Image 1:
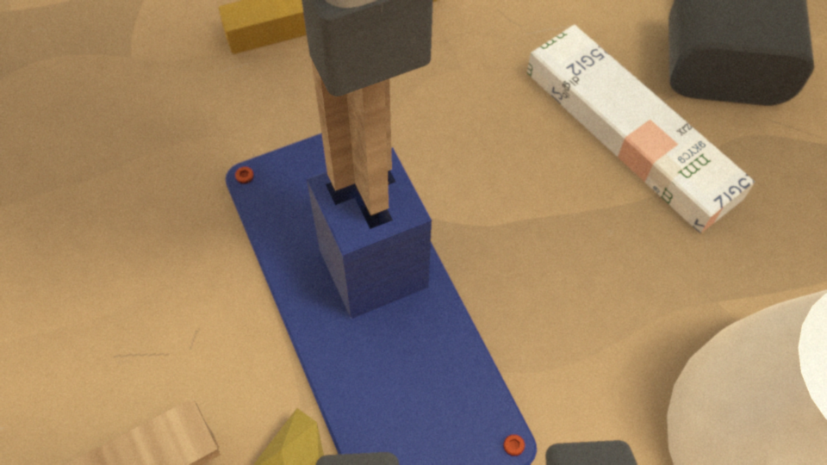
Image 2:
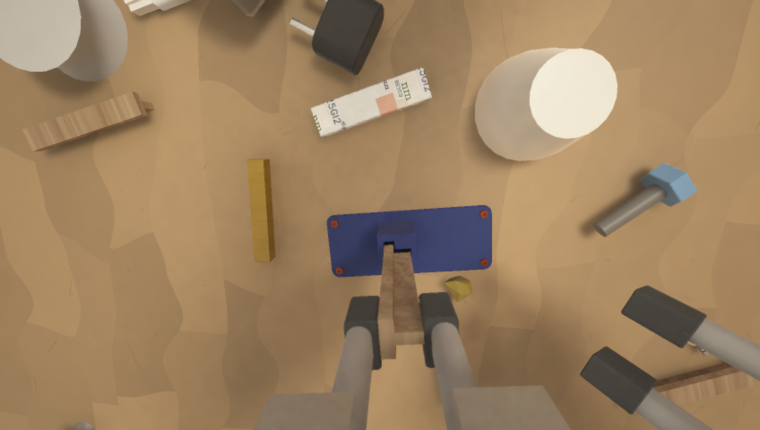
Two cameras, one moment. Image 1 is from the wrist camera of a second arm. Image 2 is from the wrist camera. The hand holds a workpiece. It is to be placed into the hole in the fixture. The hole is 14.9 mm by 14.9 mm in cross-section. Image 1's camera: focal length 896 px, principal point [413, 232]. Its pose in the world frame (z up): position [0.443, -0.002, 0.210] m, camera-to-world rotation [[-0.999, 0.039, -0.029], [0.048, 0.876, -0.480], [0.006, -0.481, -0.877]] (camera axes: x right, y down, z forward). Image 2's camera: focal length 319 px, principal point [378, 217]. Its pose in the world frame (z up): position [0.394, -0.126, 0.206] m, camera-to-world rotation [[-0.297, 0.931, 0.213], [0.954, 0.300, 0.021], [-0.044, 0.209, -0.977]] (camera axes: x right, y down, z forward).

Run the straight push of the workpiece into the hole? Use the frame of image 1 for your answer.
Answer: Yes. It's lined up and straight, so push it straight in.
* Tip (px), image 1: [367, 187]
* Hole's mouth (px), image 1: [368, 198]
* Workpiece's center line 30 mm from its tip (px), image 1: [361, 104]
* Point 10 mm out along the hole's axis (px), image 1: [366, 174]
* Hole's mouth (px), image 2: [397, 253]
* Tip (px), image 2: [397, 256]
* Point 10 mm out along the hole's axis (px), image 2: [398, 260]
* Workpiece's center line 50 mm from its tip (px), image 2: [399, 299]
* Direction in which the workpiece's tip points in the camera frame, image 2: [0.04, -0.21, 0.98]
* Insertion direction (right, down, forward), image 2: [0.04, -0.21, 0.98]
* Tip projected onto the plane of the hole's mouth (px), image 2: [397, 253]
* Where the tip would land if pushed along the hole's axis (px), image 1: [368, 198]
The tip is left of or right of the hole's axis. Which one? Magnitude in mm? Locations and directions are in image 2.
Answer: 0.0 mm
